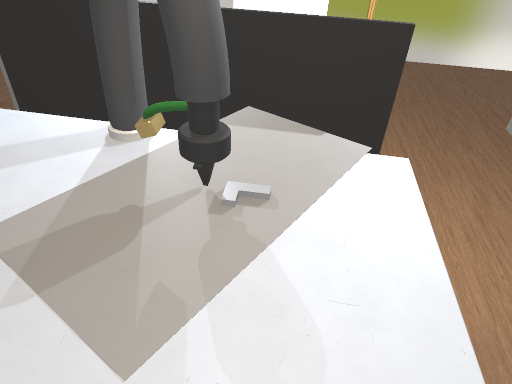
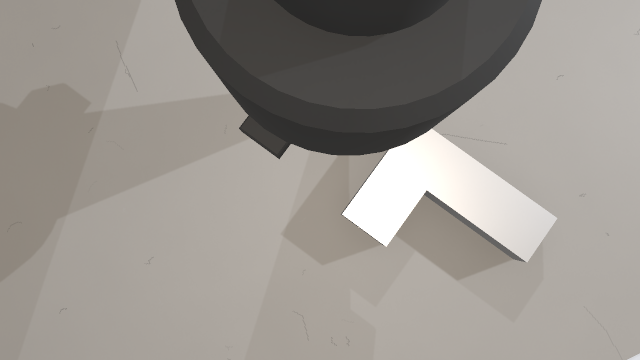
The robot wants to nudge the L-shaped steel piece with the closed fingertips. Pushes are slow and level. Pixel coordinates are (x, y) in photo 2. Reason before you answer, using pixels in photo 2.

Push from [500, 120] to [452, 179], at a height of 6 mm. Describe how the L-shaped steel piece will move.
Center of mass: [441, 192]
The line of the push goes through the center of mass.
That leaves almost no lever to turn it.
Answer: It slides along with almost no turn.
